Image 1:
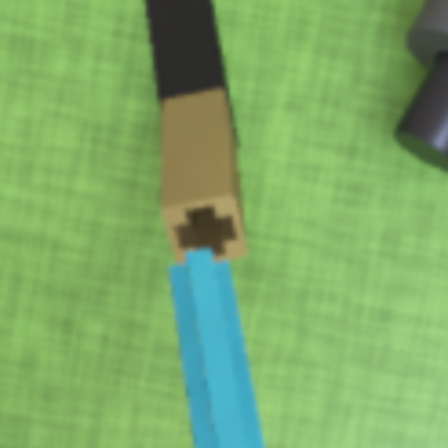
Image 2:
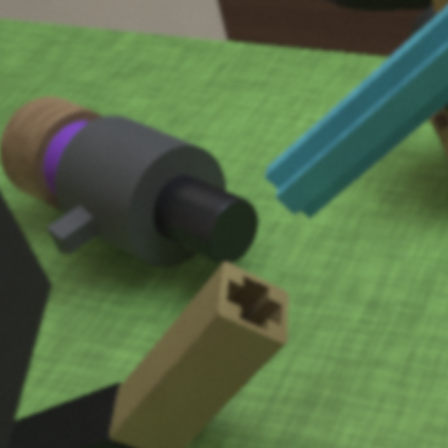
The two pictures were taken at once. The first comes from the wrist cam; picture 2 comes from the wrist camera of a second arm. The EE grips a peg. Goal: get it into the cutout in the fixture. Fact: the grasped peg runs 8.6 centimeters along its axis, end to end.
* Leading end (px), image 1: (199, 272)
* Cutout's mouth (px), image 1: (205, 232)
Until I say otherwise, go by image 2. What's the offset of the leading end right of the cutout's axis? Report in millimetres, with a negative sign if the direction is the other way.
-8.4
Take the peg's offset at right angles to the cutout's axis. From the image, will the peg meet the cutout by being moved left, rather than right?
No
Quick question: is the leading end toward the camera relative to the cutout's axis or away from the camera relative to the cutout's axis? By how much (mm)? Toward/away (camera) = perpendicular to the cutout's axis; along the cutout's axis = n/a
3.6 mm toward
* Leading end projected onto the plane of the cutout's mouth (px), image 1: (195, 194)
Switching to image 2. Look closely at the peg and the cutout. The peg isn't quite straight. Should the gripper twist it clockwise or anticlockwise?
anticlockwise
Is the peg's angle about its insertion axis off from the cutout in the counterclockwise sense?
No.
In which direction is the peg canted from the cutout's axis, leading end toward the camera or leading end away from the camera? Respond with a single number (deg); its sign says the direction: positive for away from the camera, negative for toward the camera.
-6.9
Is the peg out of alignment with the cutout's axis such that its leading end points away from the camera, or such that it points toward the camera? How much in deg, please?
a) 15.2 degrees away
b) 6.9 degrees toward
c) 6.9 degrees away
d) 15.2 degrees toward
b
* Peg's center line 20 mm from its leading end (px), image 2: (372, 120)
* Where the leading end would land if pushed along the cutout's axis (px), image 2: (213, 282)
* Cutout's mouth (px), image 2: (255, 302)
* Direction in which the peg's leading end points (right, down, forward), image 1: [-0.17, -0.81, 0.55]
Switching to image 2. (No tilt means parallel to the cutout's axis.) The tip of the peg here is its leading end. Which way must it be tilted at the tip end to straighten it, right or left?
right
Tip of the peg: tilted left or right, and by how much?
Left by 7.6°
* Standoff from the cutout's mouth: 25.8 mm
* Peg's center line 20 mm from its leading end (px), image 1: (213, 356)
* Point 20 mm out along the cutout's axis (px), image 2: (313, 237)
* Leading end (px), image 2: (289, 192)
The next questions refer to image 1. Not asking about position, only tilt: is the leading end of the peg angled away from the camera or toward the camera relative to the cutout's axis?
Toward
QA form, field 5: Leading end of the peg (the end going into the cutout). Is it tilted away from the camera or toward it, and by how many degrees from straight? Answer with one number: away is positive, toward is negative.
-9.0°
